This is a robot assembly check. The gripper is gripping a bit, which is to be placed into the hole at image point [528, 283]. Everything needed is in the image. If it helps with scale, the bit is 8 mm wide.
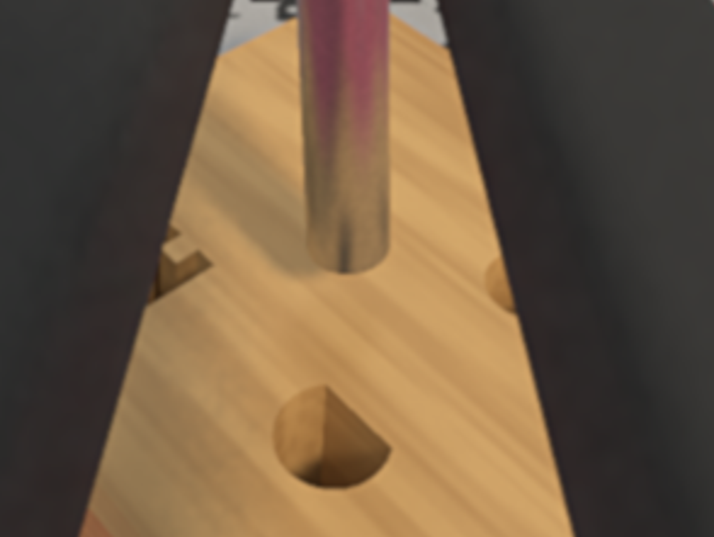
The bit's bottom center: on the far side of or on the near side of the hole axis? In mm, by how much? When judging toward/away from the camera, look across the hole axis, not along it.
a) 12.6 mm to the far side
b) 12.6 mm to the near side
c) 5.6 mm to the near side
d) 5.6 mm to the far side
c
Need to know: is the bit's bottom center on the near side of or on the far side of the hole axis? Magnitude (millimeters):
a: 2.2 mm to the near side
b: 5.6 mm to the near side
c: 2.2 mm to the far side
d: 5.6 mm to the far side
b
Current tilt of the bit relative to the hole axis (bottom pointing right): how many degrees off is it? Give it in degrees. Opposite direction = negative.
4
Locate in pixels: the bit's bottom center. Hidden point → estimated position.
(348, 248)
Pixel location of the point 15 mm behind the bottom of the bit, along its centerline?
(345, 123)
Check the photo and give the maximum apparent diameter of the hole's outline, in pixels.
90
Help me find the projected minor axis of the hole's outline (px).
66
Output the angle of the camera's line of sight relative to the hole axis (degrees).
45
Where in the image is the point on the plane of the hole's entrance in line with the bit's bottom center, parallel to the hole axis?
(345, 303)
